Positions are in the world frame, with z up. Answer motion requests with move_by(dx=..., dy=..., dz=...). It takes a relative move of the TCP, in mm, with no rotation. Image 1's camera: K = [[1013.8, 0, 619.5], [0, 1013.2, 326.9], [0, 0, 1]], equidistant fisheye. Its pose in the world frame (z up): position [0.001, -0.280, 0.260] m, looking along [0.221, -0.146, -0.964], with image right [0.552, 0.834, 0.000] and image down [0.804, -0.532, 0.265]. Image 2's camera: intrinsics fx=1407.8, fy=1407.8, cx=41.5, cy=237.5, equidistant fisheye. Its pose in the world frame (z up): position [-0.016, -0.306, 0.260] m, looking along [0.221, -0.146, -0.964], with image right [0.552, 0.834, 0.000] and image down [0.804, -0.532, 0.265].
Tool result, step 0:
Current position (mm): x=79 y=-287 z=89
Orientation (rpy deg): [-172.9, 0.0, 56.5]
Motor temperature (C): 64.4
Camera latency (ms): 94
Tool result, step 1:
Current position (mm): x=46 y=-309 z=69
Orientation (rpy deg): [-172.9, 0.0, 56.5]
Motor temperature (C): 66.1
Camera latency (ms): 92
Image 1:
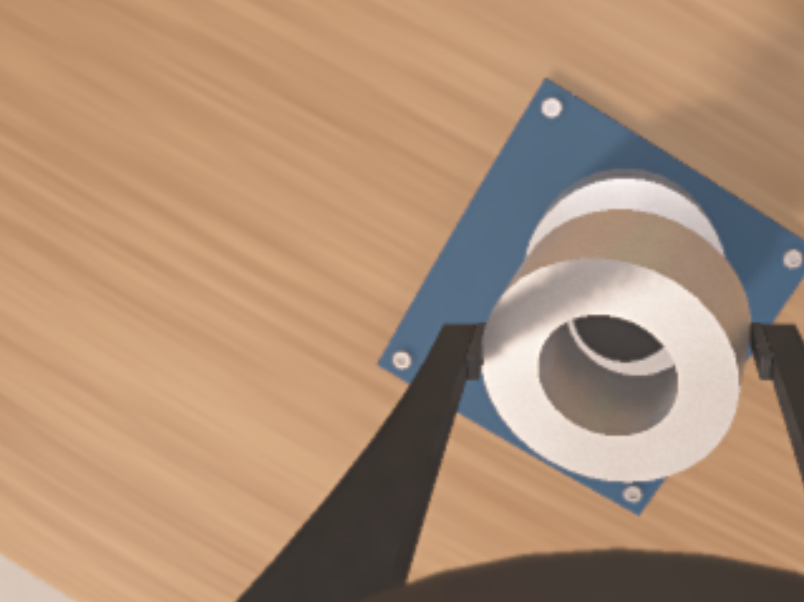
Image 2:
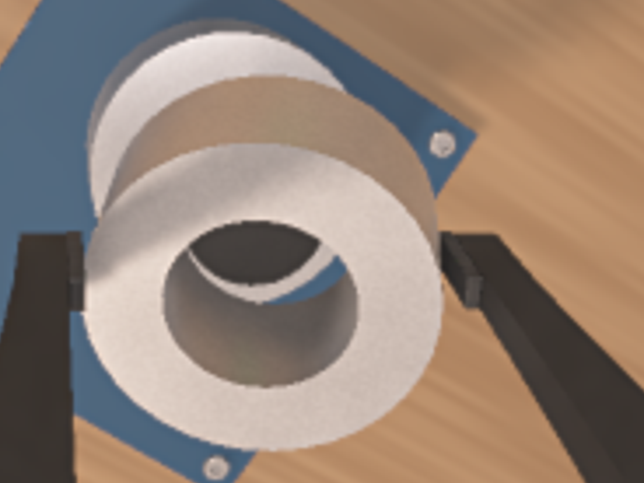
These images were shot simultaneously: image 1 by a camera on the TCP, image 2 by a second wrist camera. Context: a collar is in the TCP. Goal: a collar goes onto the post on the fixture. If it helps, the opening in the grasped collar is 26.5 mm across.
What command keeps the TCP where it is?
move_by(dx=0, dy=0, dz=0)

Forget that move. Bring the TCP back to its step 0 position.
move_by(dx=33, dy=22, dz=20)

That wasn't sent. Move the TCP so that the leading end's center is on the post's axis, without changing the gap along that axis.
move_by(dx=0, dy=-1, dz=0)
